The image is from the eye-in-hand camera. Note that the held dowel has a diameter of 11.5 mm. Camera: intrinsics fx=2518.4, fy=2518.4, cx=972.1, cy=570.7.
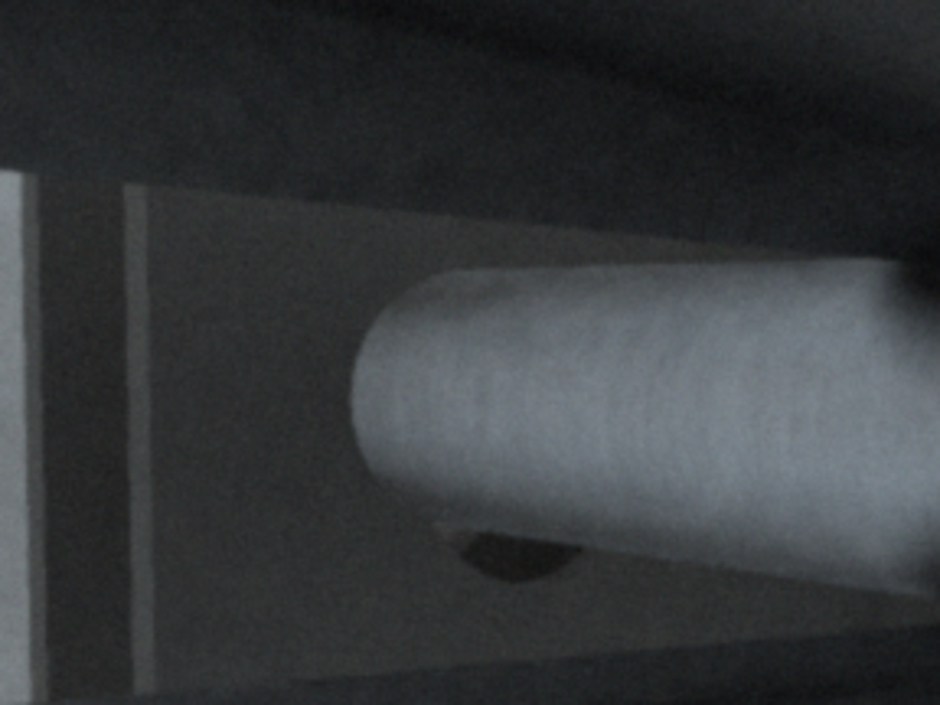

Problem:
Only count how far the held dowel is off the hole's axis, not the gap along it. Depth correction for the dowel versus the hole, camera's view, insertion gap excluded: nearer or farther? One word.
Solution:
farther
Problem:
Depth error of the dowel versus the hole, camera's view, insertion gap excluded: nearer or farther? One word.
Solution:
nearer
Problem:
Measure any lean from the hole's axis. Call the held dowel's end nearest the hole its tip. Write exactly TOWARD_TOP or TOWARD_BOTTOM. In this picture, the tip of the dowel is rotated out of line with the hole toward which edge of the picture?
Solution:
TOWARD_TOP
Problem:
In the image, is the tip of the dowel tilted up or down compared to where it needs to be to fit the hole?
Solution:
up
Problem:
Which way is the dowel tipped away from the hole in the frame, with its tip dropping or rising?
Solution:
rising
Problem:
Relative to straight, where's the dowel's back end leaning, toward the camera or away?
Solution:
It's leaning away from the camera.
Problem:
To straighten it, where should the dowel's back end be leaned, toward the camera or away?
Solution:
It should be leaned toward the camera.
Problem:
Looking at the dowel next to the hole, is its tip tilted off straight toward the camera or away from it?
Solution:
Its tip is tilted off toward the camera.
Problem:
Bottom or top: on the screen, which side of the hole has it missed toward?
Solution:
top
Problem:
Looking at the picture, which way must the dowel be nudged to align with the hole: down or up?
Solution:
Down
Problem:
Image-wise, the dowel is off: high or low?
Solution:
High
